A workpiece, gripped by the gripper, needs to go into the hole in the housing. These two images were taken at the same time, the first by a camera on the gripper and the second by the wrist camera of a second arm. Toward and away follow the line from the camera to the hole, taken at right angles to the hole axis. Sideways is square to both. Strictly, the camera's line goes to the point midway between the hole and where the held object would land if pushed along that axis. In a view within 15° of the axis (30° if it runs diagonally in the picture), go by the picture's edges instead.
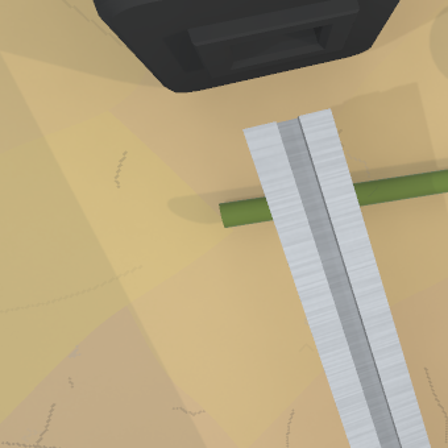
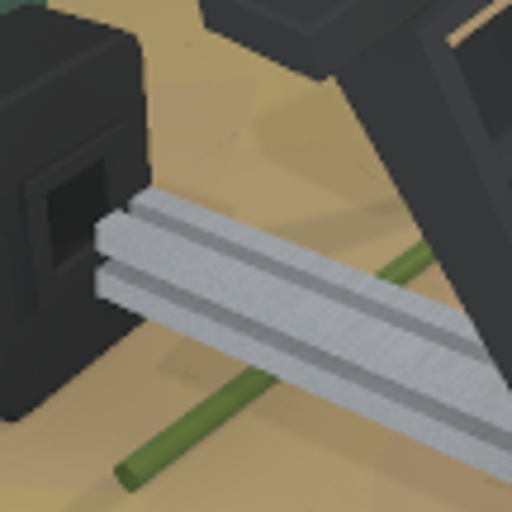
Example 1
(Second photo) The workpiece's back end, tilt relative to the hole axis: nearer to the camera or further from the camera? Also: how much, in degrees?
Further, 1.7 deg
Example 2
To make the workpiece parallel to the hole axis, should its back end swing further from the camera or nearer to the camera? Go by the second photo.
Nearer
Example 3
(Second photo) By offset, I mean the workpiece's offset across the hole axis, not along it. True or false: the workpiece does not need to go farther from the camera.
False
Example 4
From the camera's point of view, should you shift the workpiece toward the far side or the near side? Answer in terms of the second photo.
The far side
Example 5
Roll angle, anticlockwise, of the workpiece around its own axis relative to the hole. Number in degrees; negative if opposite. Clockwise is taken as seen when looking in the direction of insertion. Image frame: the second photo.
-0.5
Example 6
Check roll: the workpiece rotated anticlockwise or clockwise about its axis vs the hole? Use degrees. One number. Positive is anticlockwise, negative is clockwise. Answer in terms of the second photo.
-0.5
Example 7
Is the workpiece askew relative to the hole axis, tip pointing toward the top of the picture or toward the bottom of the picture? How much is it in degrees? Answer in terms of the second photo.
Up, 2.2 deg
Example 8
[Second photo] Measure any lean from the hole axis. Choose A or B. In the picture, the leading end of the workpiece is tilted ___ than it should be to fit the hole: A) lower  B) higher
B
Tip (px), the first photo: (285, 122)
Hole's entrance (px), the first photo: (278, 48)
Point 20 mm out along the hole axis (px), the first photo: (314, 161)
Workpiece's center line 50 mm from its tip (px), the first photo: (365, 372)
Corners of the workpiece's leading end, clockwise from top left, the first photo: (242, 129), (330, 108), (322, 116), (244, 134)
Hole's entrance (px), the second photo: (83, 214)
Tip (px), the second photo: (124, 240)
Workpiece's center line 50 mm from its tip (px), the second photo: (361, 341)
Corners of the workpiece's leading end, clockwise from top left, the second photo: (95, 224), (150, 186), (152, 255), (98, 295)
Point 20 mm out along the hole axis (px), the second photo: (169, 245)
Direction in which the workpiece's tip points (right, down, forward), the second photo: [-0.85, -0.25, 0.47]
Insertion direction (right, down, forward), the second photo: [-0.85, -0.21, 0.48]
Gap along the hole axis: 12.2 mm
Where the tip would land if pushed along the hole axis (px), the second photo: (73, 220)
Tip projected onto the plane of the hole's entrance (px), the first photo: (262, 51)
